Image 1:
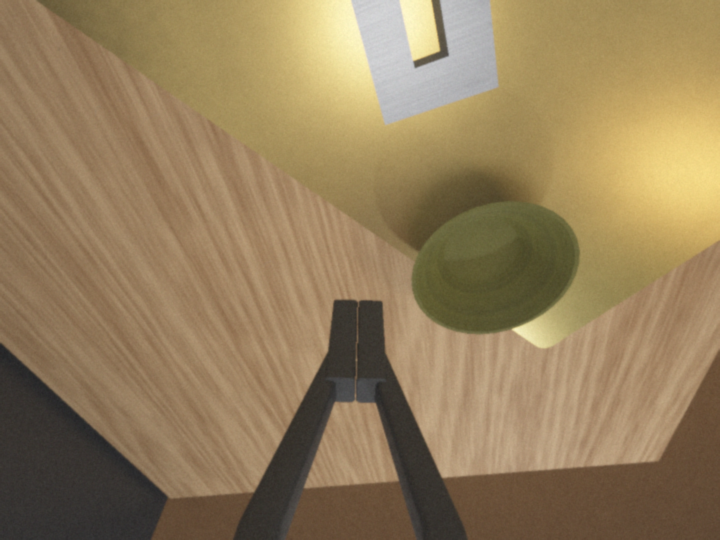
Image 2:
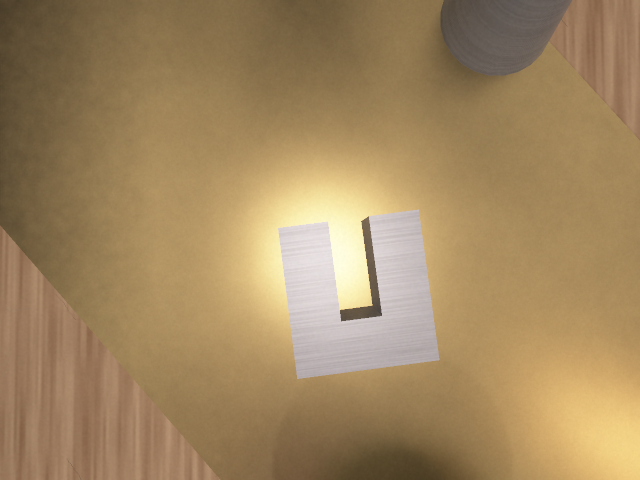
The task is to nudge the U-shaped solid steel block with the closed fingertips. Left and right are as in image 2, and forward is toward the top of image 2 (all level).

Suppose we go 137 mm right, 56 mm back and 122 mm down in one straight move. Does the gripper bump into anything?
No
